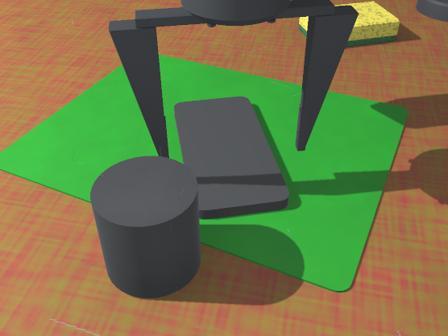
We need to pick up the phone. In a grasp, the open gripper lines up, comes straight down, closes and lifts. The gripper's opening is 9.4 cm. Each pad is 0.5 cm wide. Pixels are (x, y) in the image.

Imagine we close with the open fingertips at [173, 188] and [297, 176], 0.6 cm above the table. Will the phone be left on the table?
No
